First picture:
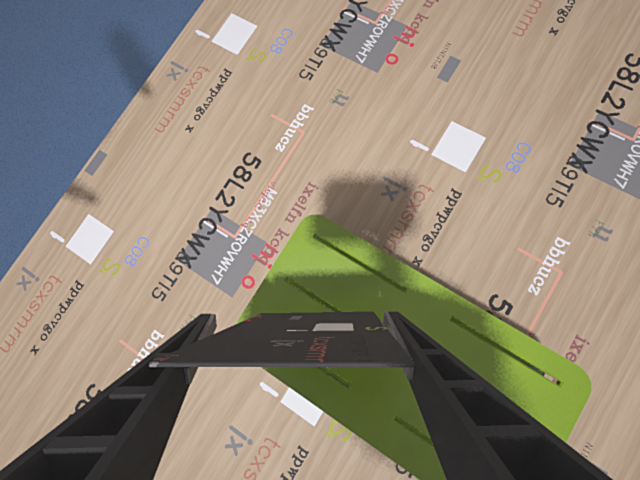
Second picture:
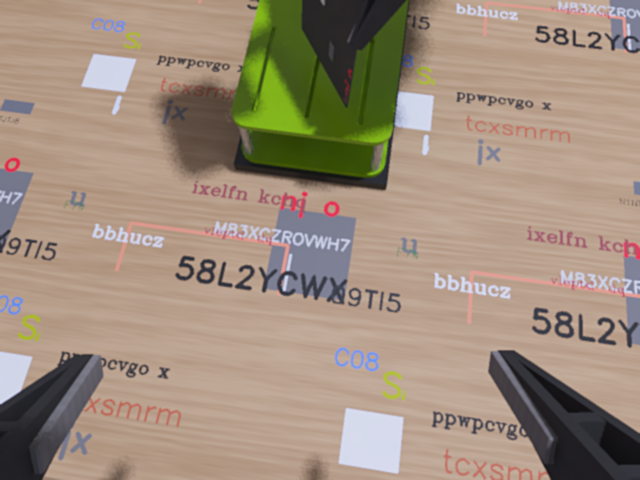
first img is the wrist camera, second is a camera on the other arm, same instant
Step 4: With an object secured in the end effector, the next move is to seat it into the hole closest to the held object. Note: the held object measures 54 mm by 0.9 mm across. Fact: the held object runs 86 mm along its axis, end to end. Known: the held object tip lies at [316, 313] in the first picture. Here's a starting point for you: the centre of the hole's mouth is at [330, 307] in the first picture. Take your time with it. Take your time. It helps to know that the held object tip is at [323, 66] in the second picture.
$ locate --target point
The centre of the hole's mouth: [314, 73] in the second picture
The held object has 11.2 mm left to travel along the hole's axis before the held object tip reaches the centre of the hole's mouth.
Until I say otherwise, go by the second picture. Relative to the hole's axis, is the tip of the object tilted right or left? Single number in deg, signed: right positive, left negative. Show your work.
Tip at [323, 66]
30 mm back along its center line: [327, 21]
If it were straight, that would be at [323, 22]
The difference has a component of 4.1 px right
At about 2.21 px/mm, that's 4.1 / 2.21 = 1.9 mm
Its rear end leans asin(1.9 / 30) = 4° that way, so its tip points left
Answer: -4

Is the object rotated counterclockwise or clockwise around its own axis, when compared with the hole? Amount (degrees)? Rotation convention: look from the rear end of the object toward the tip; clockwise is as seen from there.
33 degrees counterclockwise

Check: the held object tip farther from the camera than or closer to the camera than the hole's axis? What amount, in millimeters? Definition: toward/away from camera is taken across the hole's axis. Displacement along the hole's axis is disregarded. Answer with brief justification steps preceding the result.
Tip at [323, 66], hole at [314, 73]
Gap along the axis ≈ 11.2 mm
Pushed straight in, it lands at [323, 81]
Its miss has a component of 8.1 px closer to the camera
Scale that way ≈ 1.55 px/mm
Offset = 8.1 / 1.55 = 5.2 mm
Answer: 5.2 mm closer

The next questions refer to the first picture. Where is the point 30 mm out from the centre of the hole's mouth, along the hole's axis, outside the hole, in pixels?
[328, 310]

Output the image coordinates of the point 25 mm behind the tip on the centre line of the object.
[310, 320]

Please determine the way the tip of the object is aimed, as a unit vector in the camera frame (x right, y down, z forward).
[0.10, 0.10, 0.99]

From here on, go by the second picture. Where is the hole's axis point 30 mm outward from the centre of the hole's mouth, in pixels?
[313, 31]

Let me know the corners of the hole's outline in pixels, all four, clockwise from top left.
[320, 32], [324, 33], [308, 116], [304, 115]

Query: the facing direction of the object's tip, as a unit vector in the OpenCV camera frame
[-0.05, 0.37, 0.93]

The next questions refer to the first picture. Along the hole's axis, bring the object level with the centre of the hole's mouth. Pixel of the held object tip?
[317, 312]
